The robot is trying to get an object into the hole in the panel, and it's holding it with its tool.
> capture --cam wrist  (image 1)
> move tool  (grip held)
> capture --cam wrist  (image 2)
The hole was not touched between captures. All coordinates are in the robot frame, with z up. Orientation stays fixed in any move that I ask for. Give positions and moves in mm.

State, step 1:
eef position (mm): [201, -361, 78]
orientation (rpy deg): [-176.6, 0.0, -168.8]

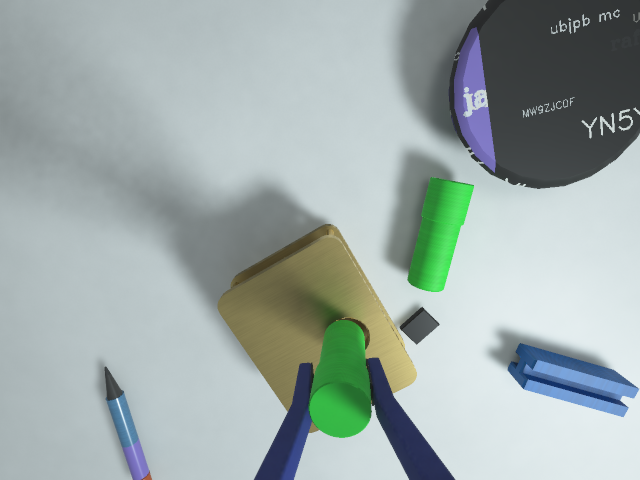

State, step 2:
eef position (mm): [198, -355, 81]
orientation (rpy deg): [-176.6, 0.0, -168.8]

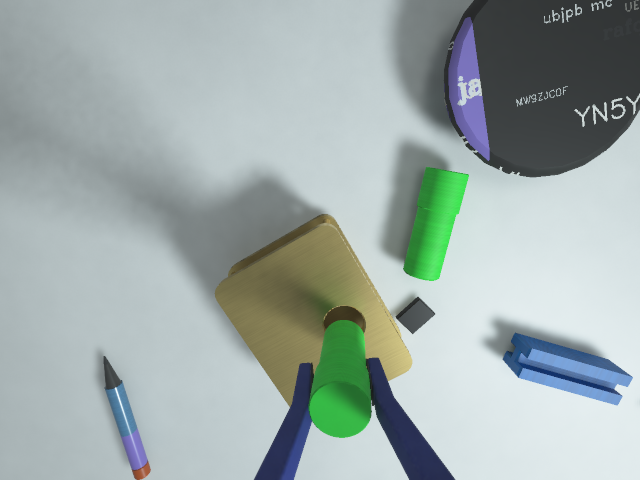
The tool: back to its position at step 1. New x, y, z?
[201, -361, 78]
